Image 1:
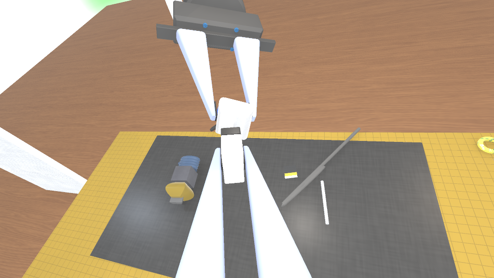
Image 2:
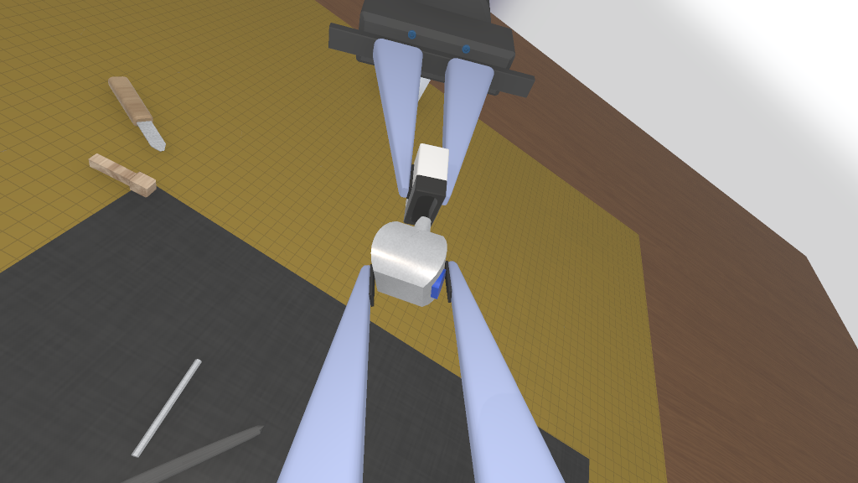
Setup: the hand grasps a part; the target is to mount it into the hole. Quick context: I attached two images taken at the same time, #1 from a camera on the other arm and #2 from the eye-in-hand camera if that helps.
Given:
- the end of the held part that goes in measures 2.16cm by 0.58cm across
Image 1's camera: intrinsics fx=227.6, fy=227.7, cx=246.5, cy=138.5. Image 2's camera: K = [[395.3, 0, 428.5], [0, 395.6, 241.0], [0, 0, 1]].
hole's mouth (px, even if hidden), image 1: (231, 143)
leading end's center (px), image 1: (229, 131)
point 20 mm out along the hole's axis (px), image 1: (230, 127)
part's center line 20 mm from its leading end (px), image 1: (234, 118)
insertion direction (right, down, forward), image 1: [0.10, 0.61, -0.78]
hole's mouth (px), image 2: (423, 210)
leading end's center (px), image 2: (425, 228)
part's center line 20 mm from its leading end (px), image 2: (408, 266)
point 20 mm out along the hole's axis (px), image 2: (419, 250)
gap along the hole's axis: 10.6 mm
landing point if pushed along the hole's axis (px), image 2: (427, 207)
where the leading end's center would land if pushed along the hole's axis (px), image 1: (229, 140)
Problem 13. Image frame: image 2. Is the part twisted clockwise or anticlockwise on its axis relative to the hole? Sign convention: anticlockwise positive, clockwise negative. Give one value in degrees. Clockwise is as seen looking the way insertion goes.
12
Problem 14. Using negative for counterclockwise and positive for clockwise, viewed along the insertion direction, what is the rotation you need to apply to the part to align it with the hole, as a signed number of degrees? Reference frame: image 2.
+12°
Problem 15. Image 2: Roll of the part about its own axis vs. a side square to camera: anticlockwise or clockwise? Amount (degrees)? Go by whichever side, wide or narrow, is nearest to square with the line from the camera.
10° anticlockwise
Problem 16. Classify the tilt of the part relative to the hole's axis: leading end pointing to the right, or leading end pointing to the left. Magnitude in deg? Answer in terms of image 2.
15° right
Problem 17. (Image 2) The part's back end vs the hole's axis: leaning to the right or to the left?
left
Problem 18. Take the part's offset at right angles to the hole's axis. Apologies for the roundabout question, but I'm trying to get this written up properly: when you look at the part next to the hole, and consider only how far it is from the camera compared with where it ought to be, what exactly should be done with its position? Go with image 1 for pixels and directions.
Move it farther from the camera
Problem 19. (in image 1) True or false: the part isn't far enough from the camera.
True
